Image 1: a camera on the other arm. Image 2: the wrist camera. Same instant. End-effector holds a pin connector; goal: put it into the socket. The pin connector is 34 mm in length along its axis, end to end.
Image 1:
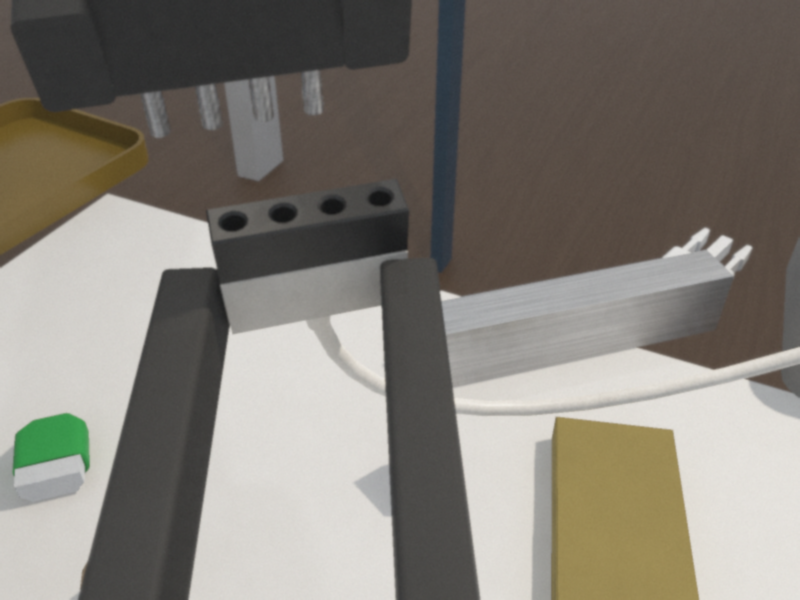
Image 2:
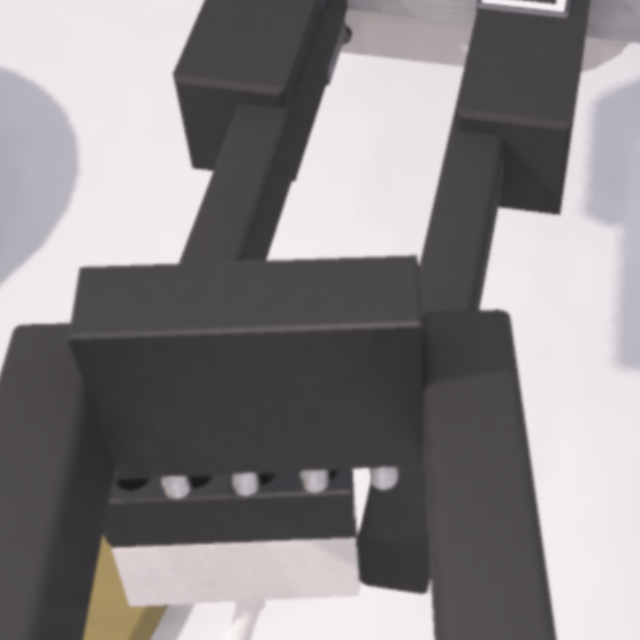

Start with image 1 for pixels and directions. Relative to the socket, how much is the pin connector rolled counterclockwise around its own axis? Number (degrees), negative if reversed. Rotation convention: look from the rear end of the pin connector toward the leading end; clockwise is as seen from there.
0

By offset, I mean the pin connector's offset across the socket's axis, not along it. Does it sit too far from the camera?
Yes.

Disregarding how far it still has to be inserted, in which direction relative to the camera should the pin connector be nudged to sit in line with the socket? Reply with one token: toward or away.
toward

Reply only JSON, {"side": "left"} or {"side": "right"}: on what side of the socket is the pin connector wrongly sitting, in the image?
{"side": "left"}

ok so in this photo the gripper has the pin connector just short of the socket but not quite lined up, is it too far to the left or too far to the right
too far to the left

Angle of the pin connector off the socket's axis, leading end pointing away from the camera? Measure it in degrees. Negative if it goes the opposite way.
-7

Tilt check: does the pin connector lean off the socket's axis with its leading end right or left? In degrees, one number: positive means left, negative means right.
0

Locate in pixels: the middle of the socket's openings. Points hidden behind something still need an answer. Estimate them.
[307, 208]

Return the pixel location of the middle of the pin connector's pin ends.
[238, 120]

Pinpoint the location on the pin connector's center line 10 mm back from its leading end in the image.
[228, 61]

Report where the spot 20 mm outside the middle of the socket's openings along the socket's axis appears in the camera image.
[298, 106]

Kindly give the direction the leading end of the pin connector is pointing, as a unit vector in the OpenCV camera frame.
[0.01, 0.72, 0.70]

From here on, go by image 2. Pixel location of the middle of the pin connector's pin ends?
[280, 482]

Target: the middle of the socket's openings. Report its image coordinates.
[227, 472]

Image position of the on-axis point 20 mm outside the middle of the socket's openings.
[207, 365]

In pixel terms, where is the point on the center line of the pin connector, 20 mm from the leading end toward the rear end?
[262, 381]

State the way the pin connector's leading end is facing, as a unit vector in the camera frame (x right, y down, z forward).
[-0.01, 0.61, 0.79]

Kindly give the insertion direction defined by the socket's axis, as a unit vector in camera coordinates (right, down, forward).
[-0.01, 0.70, 0.72]

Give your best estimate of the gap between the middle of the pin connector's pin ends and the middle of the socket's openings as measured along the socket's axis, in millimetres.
11.0

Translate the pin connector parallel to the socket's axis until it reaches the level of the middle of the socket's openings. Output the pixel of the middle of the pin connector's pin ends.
[288, 537]

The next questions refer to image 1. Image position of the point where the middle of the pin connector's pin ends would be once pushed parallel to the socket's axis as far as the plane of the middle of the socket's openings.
[247, 173]

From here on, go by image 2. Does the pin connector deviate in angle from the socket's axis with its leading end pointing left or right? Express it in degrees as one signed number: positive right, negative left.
1

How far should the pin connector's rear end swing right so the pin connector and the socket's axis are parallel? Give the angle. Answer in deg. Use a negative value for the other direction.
1
